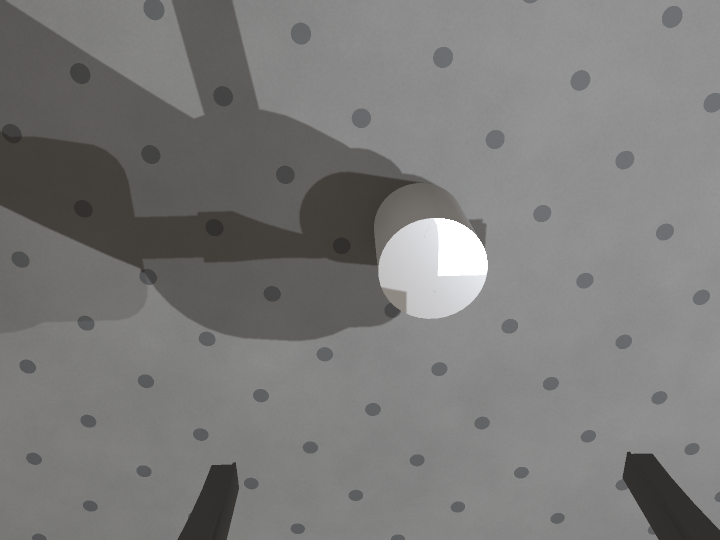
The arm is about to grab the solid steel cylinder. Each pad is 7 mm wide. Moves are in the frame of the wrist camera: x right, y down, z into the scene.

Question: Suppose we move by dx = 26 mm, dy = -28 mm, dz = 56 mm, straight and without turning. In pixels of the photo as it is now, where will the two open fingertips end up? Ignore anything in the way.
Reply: [362, 319] and [628, 311]

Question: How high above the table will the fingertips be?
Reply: 44 mm

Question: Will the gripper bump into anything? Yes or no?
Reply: No
